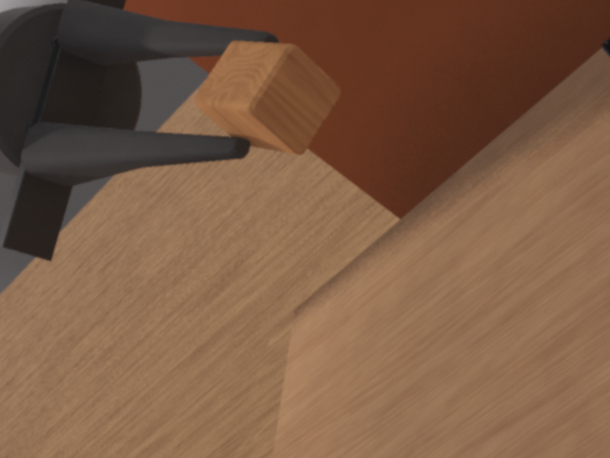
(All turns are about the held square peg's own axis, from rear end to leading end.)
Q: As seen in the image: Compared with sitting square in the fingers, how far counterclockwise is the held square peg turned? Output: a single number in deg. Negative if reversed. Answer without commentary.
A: -18
